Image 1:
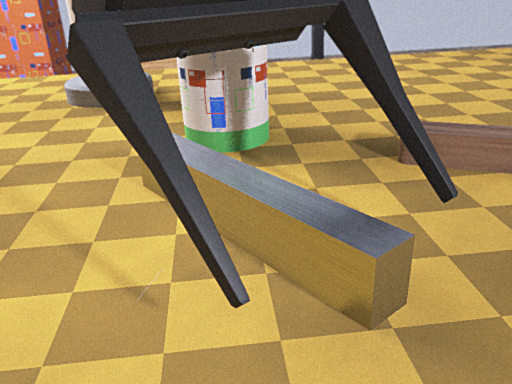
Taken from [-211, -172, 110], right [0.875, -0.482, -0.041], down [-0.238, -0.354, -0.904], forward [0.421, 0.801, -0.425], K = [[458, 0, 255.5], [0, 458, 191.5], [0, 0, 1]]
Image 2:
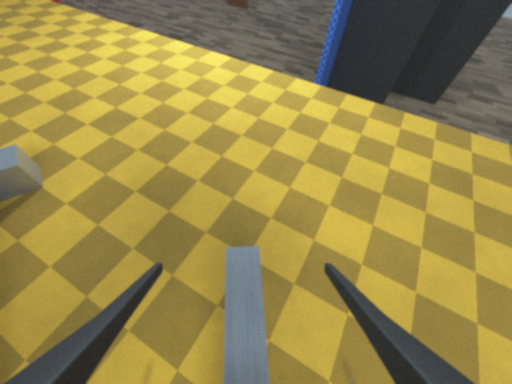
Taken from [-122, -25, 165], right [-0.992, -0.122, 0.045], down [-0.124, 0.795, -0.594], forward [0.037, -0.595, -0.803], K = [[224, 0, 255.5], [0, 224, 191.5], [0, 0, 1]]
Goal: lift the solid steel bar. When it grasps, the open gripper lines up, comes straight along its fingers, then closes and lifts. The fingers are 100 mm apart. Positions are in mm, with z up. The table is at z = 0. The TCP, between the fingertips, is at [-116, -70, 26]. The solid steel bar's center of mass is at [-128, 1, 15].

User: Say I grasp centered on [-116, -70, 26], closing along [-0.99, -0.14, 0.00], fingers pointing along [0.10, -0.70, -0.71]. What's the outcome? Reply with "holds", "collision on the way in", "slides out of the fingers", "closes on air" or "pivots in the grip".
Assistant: pivots in the grip
